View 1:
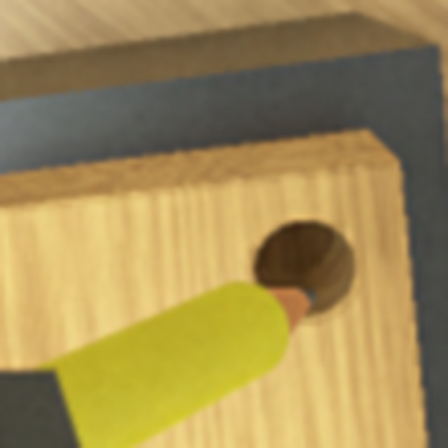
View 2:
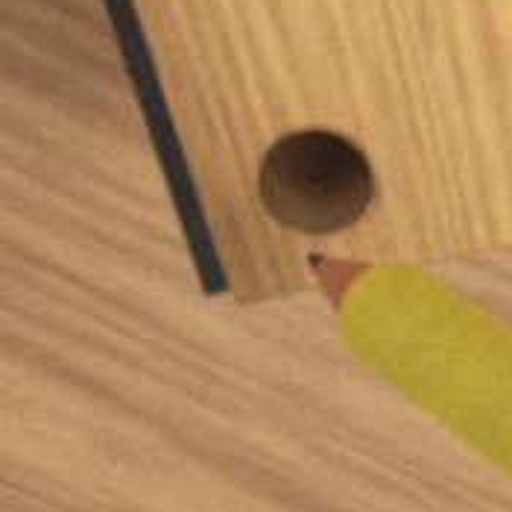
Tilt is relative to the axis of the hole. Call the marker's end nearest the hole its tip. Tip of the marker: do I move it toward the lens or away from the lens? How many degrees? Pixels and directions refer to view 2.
Toward the lens, 10°
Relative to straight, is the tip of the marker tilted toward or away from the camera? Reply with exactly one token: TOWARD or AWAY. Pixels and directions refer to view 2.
AWAY
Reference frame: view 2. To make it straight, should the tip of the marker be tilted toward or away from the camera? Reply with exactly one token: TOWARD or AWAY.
TOWARD
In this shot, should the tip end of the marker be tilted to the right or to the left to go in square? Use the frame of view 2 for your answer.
It should be tilted to the right.
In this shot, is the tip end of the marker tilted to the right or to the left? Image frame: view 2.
It's tilted to the left.
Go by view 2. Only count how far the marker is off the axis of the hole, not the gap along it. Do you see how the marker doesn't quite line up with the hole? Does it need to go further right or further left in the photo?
It needs to go further left.
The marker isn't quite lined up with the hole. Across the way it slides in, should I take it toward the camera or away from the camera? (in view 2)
toward
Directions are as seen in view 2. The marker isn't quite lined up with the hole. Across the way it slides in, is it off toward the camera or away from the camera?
away
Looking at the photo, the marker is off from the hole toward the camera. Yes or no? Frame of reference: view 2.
No
